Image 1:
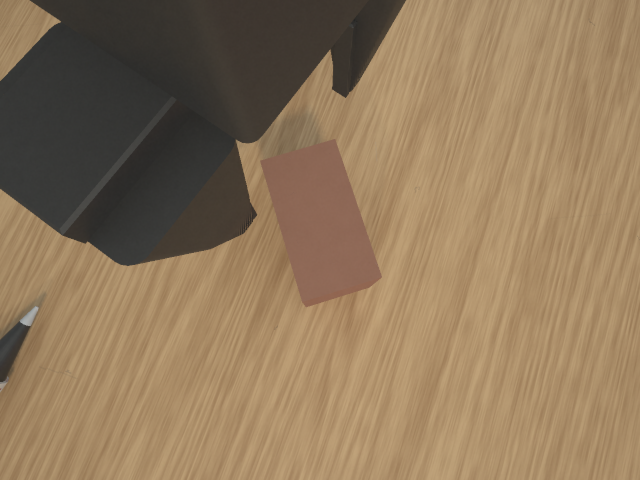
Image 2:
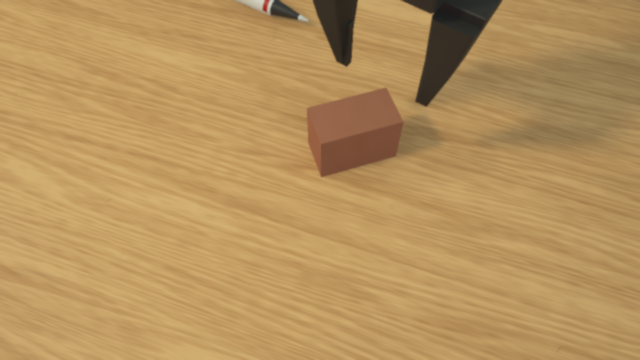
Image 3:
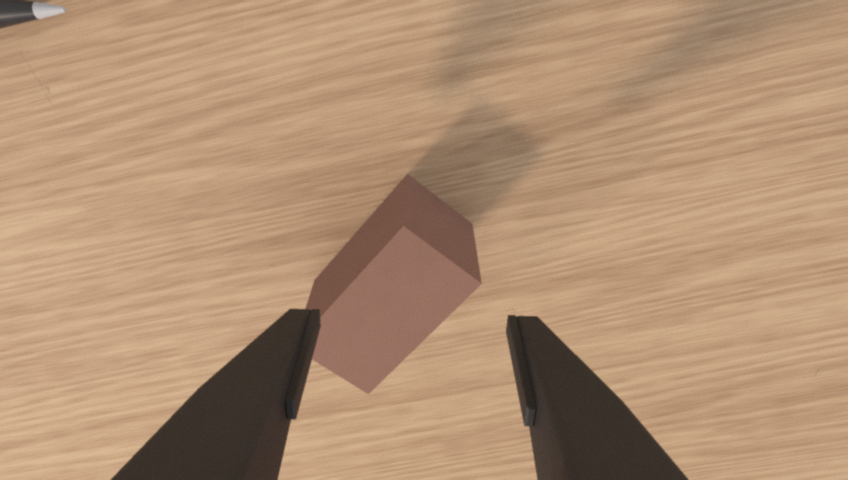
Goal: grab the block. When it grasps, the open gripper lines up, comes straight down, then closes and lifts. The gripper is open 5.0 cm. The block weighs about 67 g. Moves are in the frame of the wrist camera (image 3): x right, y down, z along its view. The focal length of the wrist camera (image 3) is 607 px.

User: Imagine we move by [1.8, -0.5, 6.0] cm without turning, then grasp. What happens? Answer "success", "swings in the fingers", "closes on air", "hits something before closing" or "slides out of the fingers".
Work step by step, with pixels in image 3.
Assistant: Open fingertips: [396, 284] and [532, 288]
Their height above the table: 1.1 cm
Way in: a finger hits the block at [391, 339].
Answer: hits something before closing

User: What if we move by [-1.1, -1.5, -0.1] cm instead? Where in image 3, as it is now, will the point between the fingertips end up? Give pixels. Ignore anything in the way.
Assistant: [372, 263]

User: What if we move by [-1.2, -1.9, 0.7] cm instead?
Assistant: [373, 249]

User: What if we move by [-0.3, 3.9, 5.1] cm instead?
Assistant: [407, 413]

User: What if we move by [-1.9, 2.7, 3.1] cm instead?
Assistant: [354, 390]

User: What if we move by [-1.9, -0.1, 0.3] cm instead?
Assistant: [344, 313]

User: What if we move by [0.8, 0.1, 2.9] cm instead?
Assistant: [441, 310]

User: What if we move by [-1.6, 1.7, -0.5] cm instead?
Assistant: [351, 388]

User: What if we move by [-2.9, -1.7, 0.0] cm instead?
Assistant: [305, 255]
